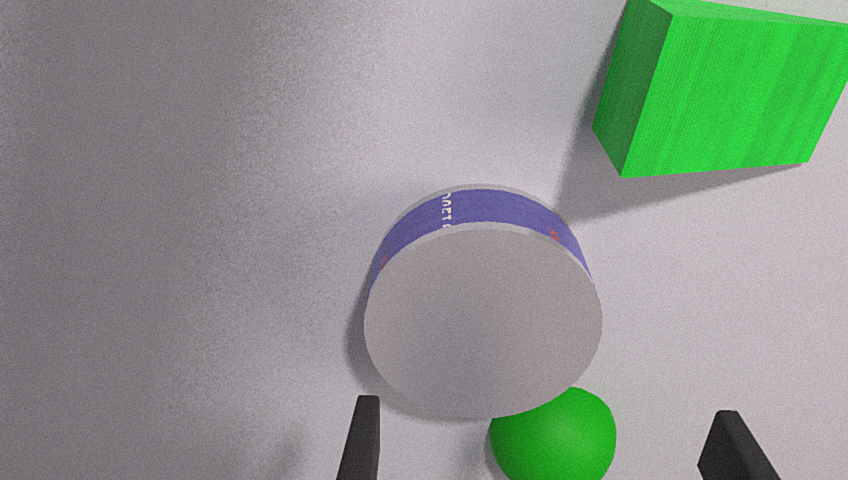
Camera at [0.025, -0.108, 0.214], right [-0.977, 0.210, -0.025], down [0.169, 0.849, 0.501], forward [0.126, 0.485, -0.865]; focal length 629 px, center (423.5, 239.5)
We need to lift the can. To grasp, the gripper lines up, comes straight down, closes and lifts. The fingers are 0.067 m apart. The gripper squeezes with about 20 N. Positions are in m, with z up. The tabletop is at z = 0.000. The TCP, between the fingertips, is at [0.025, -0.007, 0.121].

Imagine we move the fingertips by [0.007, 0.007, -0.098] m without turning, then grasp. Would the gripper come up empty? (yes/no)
yes
